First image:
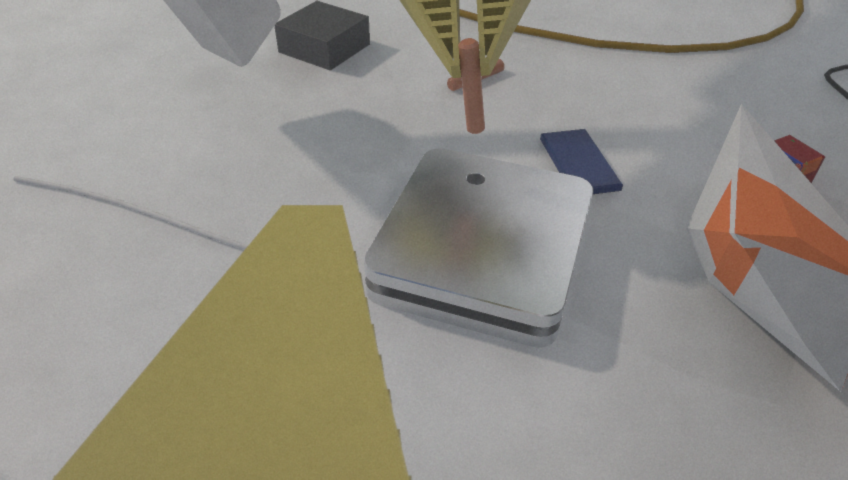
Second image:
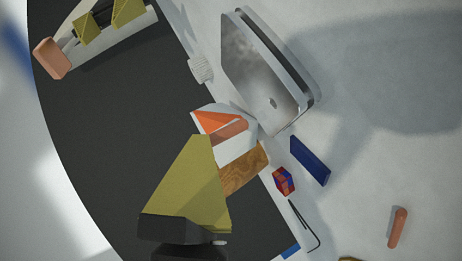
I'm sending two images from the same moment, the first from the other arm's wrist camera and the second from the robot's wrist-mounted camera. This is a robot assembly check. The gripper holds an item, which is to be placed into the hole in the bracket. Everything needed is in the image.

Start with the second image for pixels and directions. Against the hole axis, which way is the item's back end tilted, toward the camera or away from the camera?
toward
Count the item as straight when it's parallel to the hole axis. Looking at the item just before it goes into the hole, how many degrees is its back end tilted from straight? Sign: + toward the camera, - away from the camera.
+7°
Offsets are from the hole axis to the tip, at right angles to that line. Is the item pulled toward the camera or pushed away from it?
pulled
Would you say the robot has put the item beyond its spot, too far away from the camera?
No
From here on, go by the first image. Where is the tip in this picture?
[476, 130]
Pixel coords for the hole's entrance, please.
[475, 178]
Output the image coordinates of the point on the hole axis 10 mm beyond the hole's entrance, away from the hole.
[477, 156]
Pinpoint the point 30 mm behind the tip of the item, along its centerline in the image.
[469, 53]
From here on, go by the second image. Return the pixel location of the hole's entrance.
[272, 103]
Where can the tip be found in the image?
[246, 122]
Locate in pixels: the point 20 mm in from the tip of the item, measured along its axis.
[213, 139]
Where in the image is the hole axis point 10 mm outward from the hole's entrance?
[258, 111]
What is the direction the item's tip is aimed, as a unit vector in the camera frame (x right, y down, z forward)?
[0.86, -0.43, 0.28]
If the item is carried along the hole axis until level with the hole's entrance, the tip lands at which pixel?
[275, 105]
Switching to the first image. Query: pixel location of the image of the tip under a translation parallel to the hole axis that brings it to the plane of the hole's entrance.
[472, 174]
